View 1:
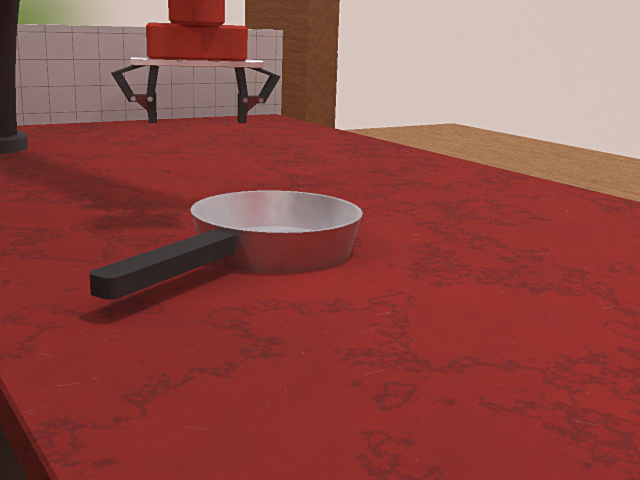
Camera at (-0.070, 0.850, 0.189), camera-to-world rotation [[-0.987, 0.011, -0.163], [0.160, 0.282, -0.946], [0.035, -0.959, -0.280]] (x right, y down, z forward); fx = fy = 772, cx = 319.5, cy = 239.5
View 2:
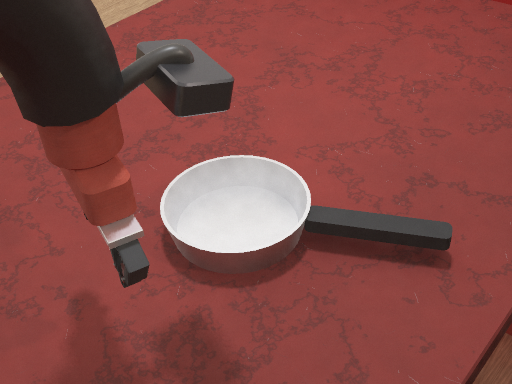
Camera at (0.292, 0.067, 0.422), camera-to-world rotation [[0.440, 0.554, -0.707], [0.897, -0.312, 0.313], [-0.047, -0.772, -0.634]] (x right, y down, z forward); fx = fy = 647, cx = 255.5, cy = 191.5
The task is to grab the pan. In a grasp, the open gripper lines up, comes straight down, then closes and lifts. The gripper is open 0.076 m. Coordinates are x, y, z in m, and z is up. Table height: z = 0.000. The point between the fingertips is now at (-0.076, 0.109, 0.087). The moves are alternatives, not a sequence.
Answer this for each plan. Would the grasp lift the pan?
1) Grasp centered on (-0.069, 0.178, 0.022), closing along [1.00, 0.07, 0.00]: No
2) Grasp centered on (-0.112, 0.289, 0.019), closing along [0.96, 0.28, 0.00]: No
